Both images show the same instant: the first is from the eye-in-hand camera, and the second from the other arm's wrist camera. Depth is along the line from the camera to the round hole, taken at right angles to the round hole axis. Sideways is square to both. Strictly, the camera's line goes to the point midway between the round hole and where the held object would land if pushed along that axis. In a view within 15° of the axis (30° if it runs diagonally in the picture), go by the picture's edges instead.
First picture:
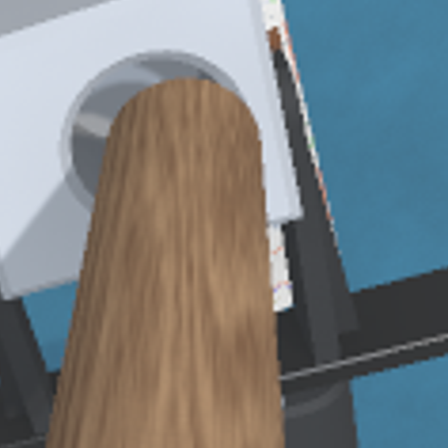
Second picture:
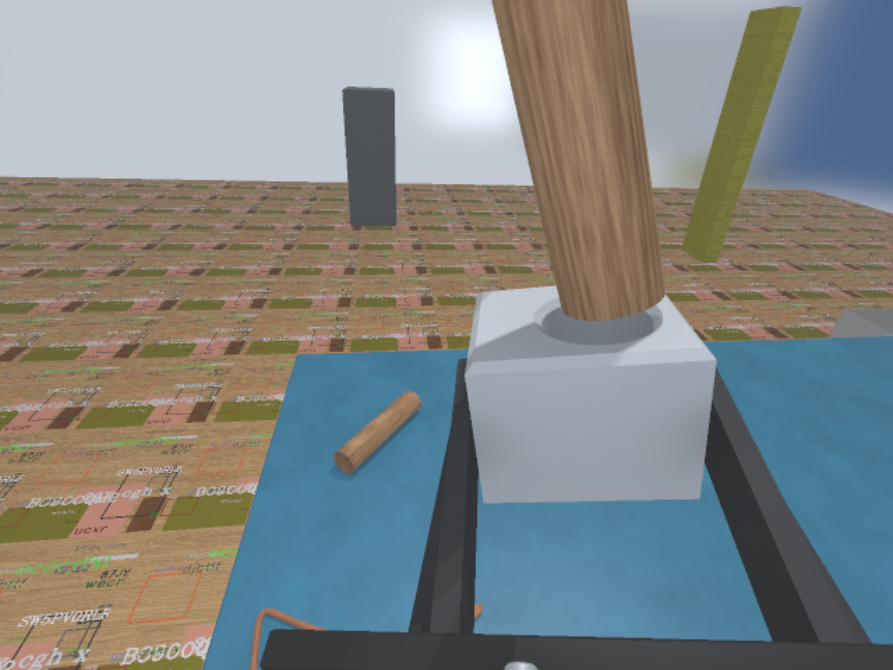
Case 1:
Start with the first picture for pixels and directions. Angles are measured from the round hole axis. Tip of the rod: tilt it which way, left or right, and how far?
8.9° to the left
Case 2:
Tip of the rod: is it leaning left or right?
Right.
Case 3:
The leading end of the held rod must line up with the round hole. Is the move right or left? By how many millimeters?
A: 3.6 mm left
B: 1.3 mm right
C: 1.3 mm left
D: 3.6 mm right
A
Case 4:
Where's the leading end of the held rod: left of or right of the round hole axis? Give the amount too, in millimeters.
3.6 mm right
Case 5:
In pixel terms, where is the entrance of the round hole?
[154, 143]
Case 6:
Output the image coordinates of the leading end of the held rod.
[182, 151]
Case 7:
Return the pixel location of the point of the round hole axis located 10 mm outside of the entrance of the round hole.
[162, 165]
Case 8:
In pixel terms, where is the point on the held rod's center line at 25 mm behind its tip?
[178, 213]
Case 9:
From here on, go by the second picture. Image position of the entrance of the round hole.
[595, 315]
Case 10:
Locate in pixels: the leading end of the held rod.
[611, 298]
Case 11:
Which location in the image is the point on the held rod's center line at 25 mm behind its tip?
[593, 200]
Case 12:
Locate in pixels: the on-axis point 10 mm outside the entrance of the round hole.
[595, 279]
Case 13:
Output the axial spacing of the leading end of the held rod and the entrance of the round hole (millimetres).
4.8
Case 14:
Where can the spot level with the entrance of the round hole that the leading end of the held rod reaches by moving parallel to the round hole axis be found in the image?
[611, 315]
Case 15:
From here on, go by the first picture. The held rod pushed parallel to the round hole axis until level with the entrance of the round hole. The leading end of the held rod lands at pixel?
[177, 141]
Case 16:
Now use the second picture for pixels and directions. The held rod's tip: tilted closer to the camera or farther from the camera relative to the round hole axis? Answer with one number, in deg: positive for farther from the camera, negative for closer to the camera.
-0.2
